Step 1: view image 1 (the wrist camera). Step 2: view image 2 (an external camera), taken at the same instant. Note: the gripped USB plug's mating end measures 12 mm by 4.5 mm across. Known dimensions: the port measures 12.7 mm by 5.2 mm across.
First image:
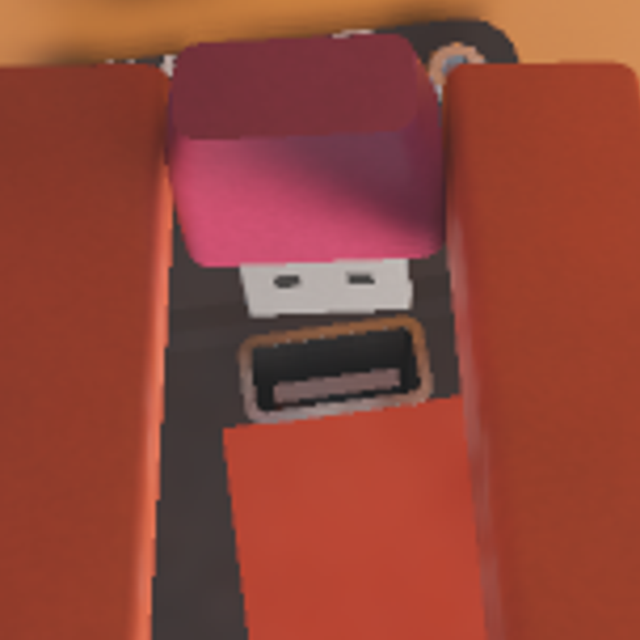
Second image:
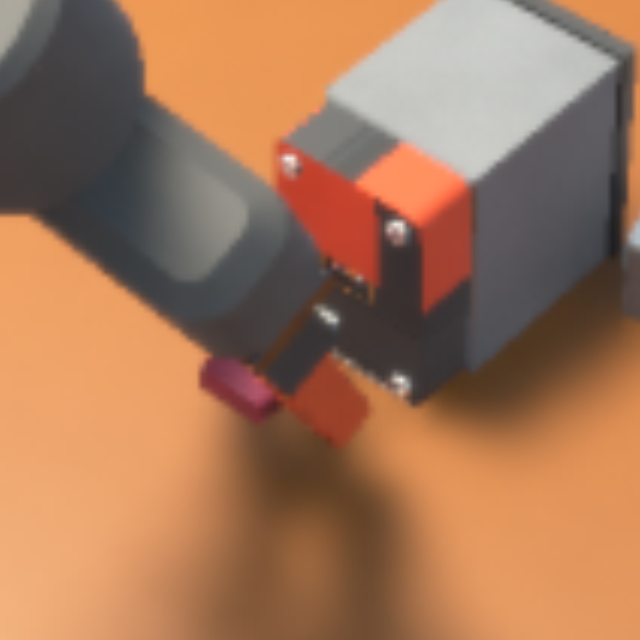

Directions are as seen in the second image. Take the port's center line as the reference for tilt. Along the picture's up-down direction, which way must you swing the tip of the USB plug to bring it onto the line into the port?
Downward
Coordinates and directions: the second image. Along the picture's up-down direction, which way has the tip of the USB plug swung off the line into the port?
Upward
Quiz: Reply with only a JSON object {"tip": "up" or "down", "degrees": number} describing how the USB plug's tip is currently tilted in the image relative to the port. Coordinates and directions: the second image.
{"tip": "up", "degrees": 4}
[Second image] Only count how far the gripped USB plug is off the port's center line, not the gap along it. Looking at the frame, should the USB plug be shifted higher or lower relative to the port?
Higher
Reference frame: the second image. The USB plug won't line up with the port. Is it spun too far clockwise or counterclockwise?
It's spun 8° too far clockwise.
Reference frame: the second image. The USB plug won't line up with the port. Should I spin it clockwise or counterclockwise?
Spin it 8° counterclockwise.
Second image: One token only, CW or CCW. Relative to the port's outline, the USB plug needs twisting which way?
CCW
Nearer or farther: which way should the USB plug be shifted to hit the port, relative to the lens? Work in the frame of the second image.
Nearer
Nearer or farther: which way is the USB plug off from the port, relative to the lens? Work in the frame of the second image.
Farther
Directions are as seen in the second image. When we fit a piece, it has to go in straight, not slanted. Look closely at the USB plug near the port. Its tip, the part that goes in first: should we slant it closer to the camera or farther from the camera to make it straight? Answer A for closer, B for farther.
A
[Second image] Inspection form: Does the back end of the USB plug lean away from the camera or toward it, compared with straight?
The back end leans 3° toward the camera.
